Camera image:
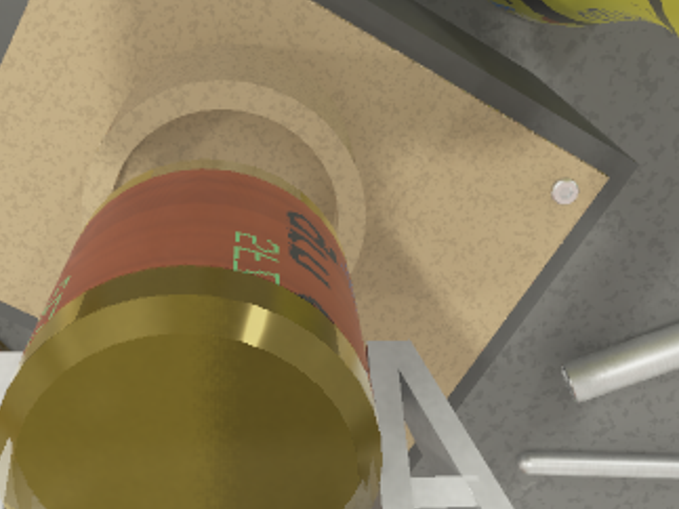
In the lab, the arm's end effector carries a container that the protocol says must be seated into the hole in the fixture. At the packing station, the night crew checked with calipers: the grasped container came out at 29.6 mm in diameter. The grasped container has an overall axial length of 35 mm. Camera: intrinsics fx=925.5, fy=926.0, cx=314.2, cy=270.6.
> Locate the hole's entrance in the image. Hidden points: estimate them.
(225,220)
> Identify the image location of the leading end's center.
(212,284)
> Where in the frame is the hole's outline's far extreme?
(213,320)
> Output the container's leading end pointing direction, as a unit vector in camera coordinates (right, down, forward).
[-0.05, -0.42, 0.91]
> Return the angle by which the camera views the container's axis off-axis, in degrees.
25.7 degrees
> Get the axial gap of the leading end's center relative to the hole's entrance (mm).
28 mm
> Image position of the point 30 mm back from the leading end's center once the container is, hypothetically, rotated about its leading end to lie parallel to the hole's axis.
(192,448)
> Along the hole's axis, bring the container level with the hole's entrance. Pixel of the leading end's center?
(223,194)
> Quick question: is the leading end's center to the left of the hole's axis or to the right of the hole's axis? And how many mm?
Left, 1 mm
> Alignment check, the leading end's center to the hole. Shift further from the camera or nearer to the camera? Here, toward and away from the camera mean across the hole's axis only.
Further
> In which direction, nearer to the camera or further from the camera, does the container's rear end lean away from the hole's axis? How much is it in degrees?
0.0 degrees
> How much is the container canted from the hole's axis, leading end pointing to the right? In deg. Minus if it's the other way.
0.0
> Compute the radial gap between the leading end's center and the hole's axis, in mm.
4 mm
